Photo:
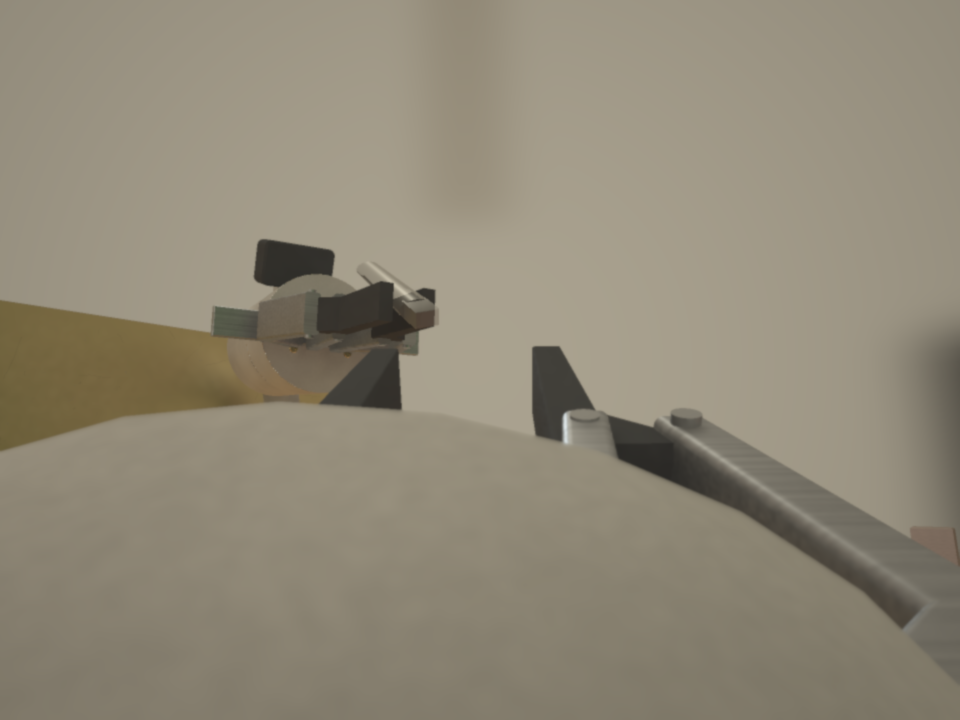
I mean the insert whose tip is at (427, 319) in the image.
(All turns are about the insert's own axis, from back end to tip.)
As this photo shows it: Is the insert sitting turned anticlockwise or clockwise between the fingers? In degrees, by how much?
16 deg anticlockwise

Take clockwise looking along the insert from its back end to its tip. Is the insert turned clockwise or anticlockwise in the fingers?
clockwise
